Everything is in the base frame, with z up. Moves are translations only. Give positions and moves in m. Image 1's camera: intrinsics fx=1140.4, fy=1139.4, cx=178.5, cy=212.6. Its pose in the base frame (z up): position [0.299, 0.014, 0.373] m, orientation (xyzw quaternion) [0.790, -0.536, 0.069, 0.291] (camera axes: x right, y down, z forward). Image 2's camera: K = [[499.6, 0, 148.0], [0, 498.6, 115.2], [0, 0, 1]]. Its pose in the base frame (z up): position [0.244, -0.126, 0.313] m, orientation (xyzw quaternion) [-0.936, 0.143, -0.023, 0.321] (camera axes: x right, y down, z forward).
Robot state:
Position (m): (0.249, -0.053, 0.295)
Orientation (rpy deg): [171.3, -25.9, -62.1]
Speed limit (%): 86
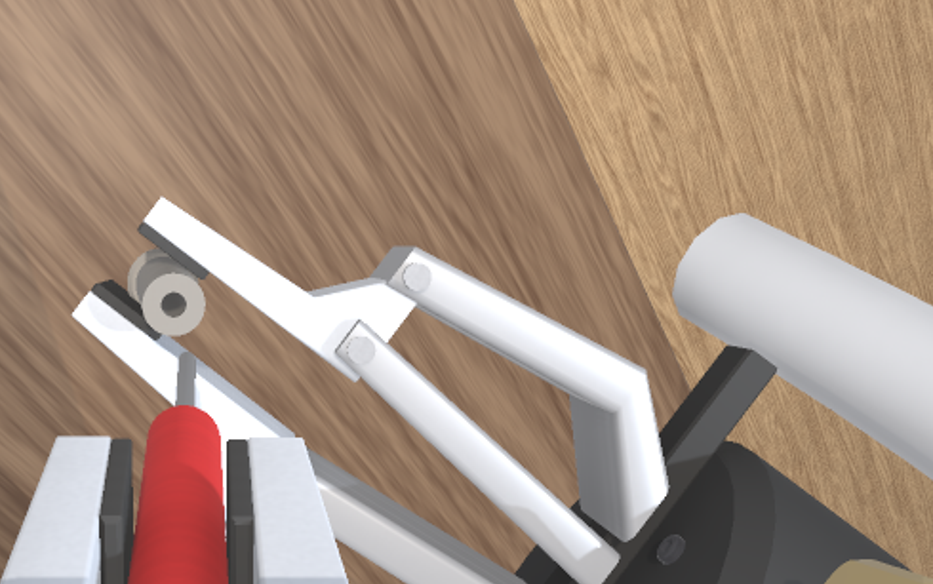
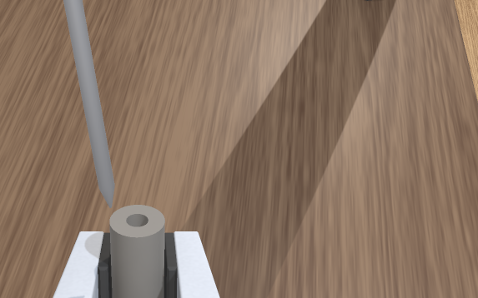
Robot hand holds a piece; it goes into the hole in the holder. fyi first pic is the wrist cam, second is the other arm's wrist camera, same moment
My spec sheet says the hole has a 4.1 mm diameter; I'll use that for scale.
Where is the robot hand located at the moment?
(0.249, -0.053, 0.295)
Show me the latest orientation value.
[171.3, -25.9, -62.1]
